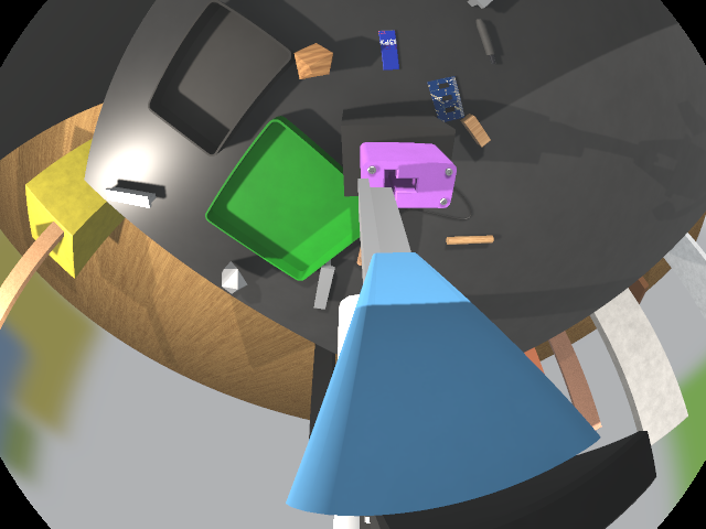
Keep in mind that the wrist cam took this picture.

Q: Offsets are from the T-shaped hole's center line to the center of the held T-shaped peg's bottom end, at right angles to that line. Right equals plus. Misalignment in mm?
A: -16.8 mm
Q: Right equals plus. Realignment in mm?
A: 16.8 mm
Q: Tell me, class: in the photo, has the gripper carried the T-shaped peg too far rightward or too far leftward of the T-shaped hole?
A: It has carried it too far leftward.
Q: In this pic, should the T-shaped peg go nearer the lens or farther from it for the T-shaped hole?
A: Farther
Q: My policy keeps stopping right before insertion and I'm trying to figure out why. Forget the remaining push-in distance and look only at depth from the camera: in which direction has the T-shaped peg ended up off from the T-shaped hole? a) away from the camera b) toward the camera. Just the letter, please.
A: b
